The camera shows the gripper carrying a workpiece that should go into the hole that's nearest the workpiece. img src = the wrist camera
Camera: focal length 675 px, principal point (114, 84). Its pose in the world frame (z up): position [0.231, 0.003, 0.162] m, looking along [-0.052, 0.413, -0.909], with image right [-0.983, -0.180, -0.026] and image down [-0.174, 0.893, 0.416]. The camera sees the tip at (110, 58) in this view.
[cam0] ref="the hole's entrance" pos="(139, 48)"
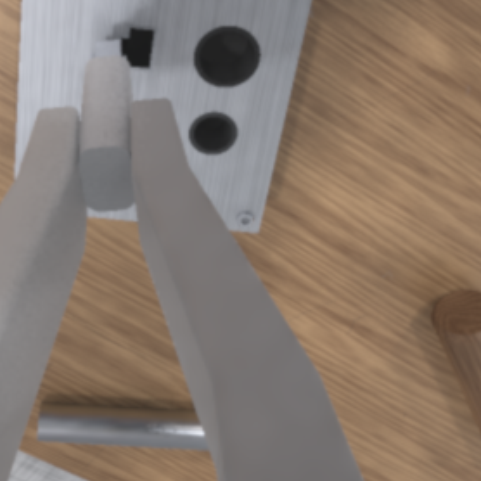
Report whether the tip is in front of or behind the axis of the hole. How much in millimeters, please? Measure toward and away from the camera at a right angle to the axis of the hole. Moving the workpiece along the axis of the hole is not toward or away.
0.5 mm behind
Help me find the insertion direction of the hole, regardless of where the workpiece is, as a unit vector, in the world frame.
[0.00, 0.00, -1.00]
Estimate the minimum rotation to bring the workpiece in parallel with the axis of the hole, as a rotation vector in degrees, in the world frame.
[6, 2, 0]
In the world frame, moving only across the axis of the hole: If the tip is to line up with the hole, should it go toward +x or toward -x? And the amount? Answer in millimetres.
8.2 mm -x
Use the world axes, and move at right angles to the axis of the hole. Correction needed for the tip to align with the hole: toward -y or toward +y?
-y
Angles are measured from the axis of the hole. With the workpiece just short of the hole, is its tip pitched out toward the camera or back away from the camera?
Out toward the camera
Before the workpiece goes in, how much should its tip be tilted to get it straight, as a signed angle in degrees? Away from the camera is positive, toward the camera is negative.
+6°
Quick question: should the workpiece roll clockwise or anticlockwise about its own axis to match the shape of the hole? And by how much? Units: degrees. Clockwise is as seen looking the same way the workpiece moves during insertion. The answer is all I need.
12 degrees clockwise
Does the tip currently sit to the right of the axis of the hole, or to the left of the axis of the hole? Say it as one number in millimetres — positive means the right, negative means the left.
-8.4
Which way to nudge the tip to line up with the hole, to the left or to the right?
right
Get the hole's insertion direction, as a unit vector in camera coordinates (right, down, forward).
[0.03, -0.42, 0.91]
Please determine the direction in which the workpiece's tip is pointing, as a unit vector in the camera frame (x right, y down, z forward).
[0.01, -0.51, 0.86]
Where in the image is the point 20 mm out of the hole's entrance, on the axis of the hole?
(140, 76)
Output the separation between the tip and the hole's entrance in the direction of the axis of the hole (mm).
7.2
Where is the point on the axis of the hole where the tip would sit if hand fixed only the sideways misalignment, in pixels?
(140, 57)
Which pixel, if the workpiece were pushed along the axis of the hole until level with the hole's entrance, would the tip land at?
(111, 49)
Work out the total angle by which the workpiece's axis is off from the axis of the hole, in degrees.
6
